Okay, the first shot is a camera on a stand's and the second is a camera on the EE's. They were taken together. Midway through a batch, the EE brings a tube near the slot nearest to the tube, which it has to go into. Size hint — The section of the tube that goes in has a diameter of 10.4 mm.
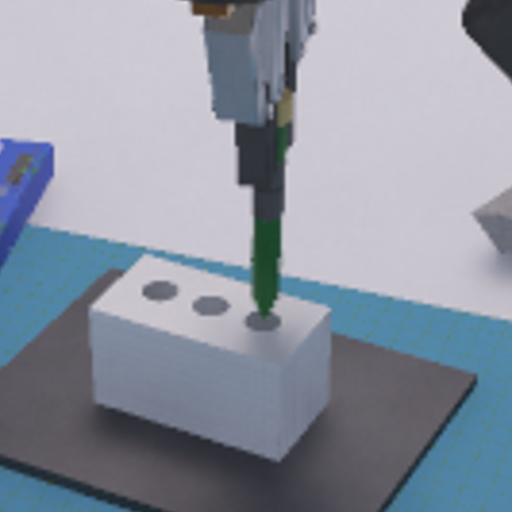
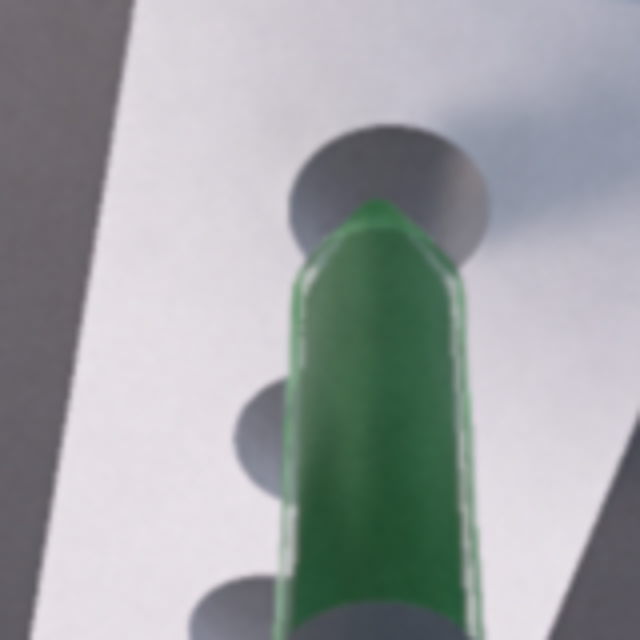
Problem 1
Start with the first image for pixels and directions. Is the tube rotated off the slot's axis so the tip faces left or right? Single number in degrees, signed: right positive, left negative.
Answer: -1
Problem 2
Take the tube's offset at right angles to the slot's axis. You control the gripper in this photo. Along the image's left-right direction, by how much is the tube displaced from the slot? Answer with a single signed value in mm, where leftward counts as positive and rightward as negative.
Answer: -0.7 mm
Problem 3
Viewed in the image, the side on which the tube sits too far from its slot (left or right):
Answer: Right
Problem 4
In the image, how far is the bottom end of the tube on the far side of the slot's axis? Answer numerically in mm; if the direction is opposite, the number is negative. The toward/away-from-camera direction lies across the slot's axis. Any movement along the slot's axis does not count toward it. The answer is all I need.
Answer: 0.5
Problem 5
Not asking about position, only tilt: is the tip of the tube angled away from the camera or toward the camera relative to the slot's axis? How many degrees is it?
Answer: 1° away
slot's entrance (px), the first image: (262,321)
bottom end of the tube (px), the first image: (264,317)
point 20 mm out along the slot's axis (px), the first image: (263,270)
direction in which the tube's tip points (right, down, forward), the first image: [-0.04, 0.77, 0.64]
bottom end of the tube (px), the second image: (377,216)
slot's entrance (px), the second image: (388,211)
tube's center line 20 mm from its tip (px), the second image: (378,411)
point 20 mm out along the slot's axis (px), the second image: (383,410)
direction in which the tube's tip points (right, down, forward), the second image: [0.07, -0.67, 0.74]
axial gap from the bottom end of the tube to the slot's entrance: 1.3 mm
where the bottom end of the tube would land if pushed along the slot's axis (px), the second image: (377,205)
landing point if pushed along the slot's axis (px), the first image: (264,320)
